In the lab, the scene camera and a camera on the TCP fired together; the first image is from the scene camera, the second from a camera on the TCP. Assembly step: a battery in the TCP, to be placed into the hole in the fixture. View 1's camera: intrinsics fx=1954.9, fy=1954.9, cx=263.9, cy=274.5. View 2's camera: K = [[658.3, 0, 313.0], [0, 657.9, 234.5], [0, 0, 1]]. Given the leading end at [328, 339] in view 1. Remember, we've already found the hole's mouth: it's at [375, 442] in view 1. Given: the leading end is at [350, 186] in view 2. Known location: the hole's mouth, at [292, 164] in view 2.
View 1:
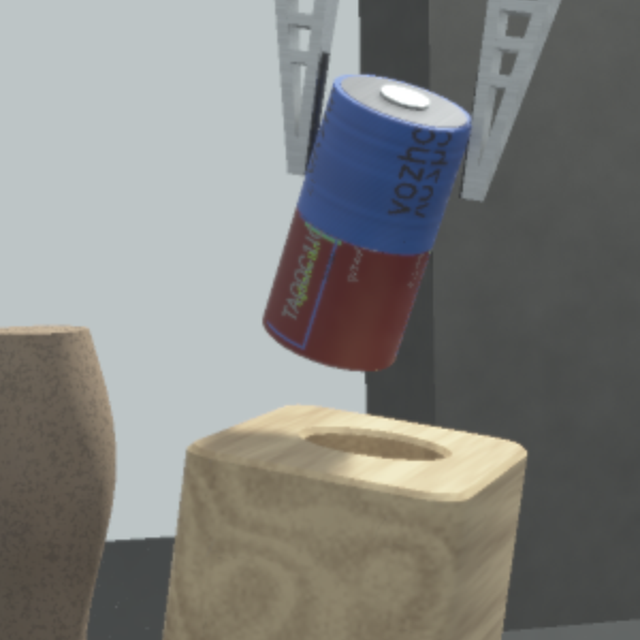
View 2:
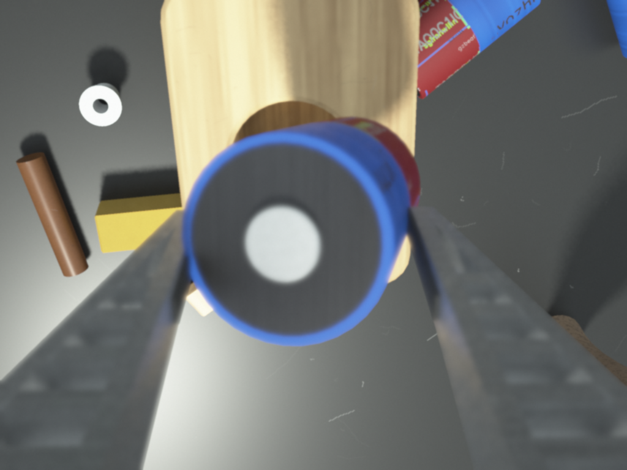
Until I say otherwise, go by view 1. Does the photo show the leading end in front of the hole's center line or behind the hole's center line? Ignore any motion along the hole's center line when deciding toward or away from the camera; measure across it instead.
Behind
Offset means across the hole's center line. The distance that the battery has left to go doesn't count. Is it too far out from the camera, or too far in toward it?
Too far out from the camera, 2.1 mm.
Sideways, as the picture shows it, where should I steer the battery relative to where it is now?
Further right
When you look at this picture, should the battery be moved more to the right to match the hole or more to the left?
right
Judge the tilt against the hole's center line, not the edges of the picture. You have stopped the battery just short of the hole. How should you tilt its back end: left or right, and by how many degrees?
Left, 9.5°
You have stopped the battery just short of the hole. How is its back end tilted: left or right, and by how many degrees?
Right, 9.5°
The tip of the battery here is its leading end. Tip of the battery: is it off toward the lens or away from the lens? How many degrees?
Away from the lens, 15.6°
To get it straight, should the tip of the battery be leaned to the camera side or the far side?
Lean it 15.6° to the camera side.
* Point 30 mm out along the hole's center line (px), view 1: [391, 318]
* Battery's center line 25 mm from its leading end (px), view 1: [358, 244]
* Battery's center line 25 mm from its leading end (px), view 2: [330, 203]
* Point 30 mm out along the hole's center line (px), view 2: [290, 205]
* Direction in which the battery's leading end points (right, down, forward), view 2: [0.22, -0.21, 0.95]
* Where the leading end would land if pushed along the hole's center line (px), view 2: [344, 157]
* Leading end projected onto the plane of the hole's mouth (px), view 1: [316, 433]
